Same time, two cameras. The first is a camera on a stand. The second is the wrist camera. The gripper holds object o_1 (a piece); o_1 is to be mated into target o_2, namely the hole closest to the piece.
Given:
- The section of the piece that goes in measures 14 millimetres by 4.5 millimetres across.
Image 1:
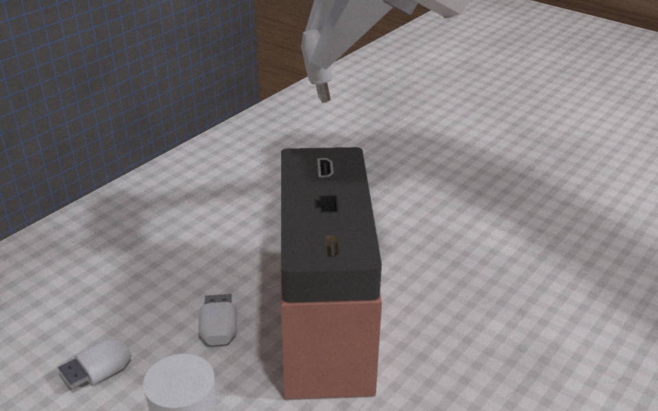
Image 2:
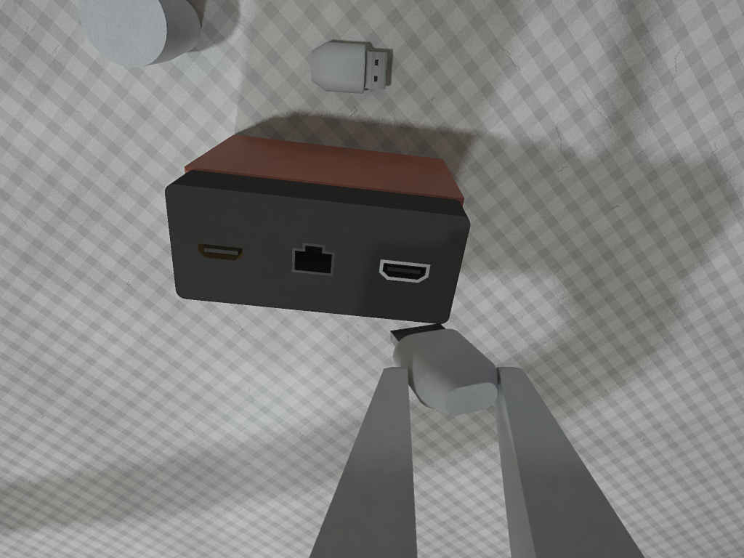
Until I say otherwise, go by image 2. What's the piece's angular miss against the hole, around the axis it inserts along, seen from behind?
6 degrees counterclockwise

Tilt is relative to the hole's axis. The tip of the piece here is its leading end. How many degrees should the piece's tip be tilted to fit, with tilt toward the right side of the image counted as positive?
18°

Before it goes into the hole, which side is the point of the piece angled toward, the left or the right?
It's angled toward the left.

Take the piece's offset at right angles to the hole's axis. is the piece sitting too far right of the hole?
yes

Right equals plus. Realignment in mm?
-1 mm

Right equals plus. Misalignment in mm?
1 mm

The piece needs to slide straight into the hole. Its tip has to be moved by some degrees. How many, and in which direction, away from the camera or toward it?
7 degrees, toward the camera.

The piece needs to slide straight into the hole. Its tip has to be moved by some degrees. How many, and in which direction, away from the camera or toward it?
7 degrees, toward the camera.

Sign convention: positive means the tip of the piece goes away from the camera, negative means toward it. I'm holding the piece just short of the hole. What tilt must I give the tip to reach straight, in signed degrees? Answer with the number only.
-7
